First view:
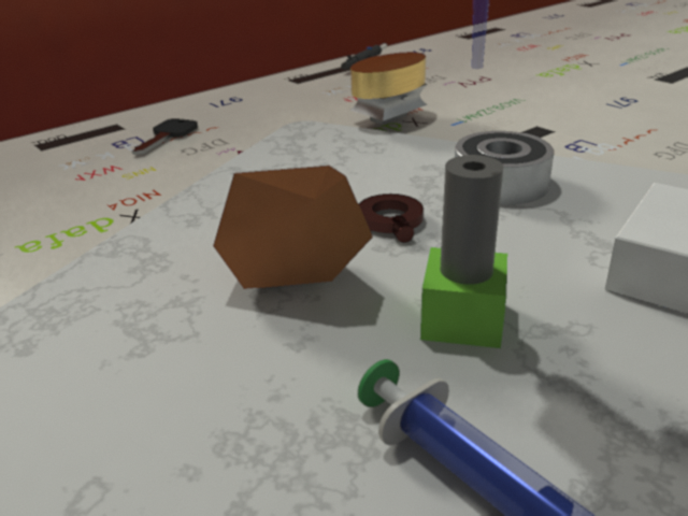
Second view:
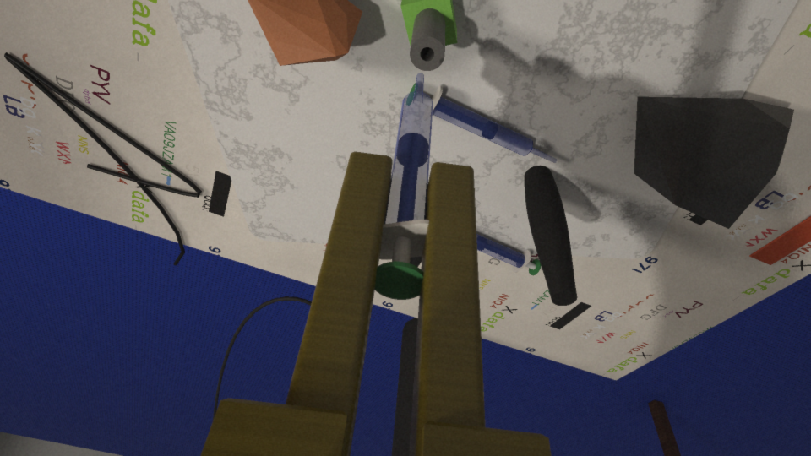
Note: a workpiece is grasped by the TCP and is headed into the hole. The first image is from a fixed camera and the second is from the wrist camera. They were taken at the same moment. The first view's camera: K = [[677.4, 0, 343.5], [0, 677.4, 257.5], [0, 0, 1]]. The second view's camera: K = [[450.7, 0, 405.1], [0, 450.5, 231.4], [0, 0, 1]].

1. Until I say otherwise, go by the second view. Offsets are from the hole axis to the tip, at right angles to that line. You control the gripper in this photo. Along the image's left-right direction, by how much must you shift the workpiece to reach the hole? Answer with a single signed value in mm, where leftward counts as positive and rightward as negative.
-2.2 mm
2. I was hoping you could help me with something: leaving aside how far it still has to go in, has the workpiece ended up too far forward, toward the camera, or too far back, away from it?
forward
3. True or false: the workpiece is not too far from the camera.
True
